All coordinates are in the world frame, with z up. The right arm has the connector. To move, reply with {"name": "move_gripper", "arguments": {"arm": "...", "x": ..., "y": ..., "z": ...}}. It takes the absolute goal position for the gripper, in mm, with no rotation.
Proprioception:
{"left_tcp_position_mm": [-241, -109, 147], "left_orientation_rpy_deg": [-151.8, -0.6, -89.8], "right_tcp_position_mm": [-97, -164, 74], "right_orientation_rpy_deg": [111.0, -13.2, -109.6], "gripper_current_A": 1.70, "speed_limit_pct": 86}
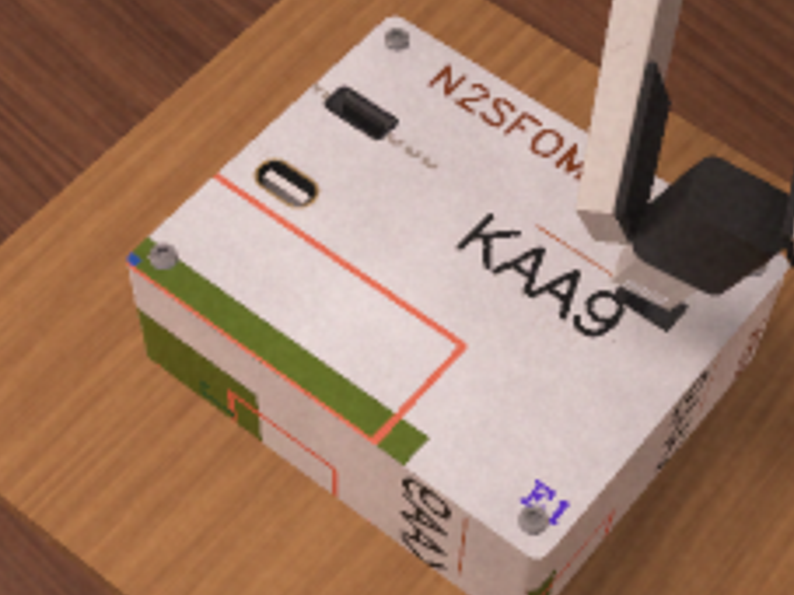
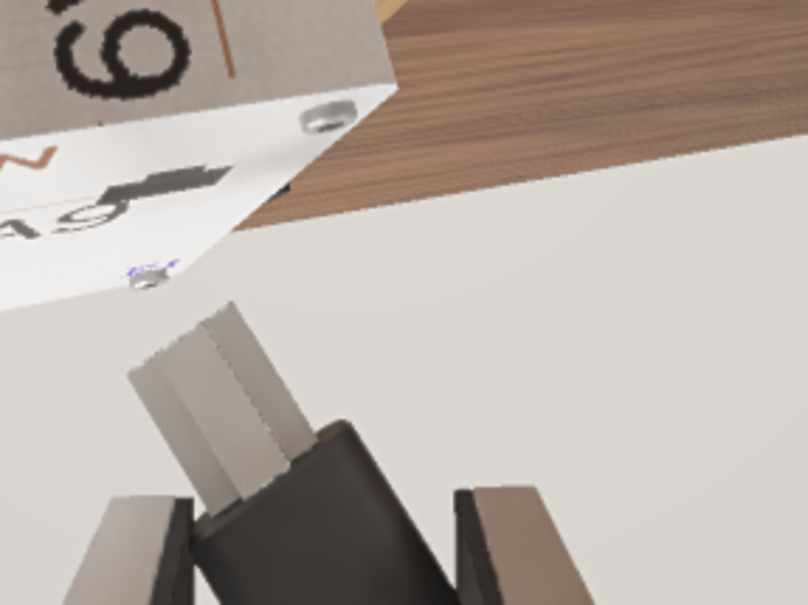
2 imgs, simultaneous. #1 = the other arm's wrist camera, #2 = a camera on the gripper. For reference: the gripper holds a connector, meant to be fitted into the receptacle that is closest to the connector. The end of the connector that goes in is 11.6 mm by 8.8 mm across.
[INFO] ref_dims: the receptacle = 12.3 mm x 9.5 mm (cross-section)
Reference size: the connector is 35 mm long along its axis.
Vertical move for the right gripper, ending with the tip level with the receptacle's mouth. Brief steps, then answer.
Now at [-97, -164, 74]
Move by [0, 0, -13]
x: -97 + 0 = -97
y: -164 + 0 = -164
z: 74 - 13 = 61
So: {"name": "move_gripper", "arguments": {"arm": "right", "x": -97, "y": -164, "z": 61}}
